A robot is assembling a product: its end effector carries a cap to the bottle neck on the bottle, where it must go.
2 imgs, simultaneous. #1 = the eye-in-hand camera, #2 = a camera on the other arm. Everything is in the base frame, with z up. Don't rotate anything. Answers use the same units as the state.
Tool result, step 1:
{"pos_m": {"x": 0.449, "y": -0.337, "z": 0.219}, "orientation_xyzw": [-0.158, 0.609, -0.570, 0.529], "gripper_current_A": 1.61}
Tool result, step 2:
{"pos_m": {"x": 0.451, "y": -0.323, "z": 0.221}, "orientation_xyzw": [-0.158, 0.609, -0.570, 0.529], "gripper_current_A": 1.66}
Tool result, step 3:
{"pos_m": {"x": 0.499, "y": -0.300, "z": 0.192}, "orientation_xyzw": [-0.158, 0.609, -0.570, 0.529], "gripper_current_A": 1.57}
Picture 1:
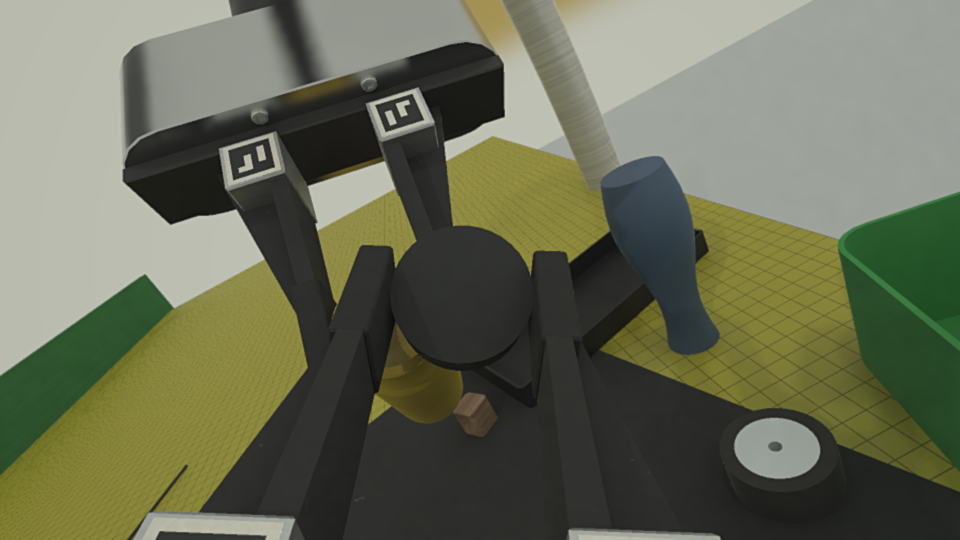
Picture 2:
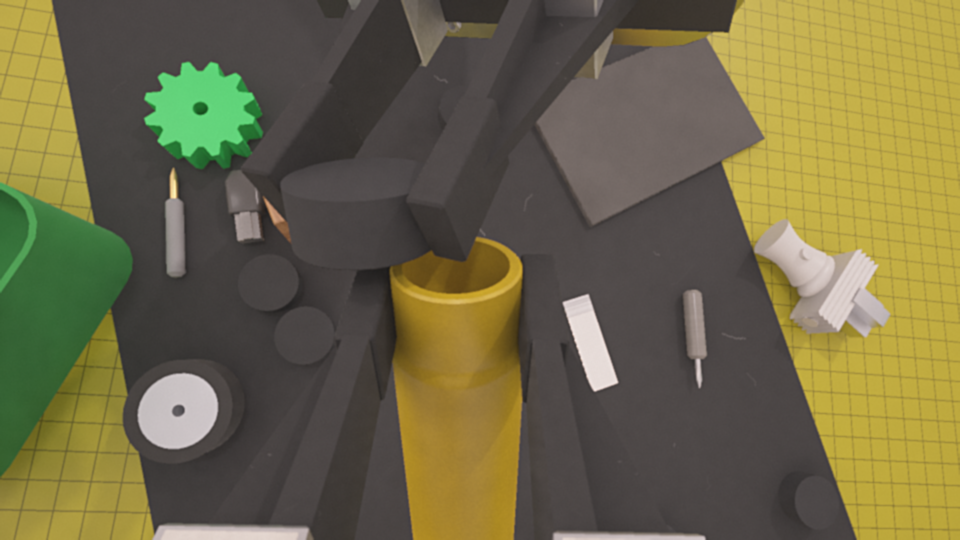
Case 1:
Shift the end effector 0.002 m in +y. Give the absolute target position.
{"x": 0.499, "y": -0.298, "z": 0.192}
